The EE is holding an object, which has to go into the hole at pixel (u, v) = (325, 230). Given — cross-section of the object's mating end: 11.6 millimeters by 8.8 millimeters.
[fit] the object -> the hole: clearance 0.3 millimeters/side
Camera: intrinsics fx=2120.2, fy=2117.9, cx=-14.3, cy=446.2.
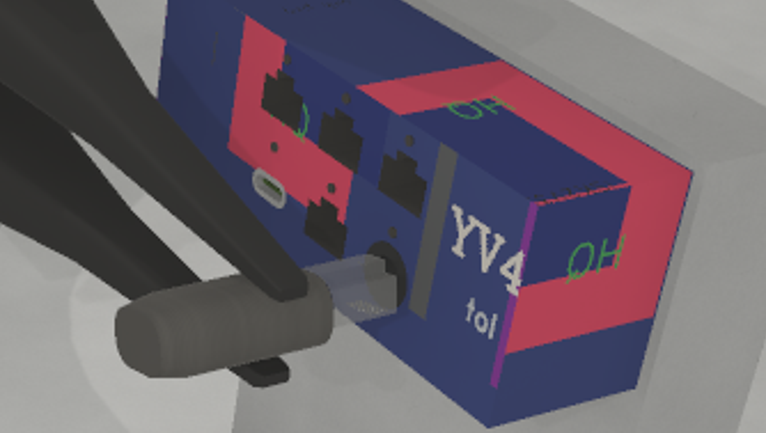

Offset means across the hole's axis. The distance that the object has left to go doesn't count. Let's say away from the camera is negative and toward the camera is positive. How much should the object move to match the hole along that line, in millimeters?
-20.4 mm
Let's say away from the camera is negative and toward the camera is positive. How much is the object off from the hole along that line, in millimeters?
+20.4 mm
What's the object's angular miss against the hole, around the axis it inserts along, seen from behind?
14.7 degrees counterclockwise
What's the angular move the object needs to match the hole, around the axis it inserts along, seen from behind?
14.7 degrees clockwise
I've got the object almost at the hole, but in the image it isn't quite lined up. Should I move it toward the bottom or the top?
top
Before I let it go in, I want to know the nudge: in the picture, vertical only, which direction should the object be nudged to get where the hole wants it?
Up
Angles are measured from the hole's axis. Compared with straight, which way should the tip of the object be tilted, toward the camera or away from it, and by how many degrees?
Away from the camera, 1.5°
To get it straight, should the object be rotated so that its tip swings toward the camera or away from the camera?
Away from the camera
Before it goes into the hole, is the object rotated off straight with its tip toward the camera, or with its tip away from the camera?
It's rotated with its tip toward the camera.
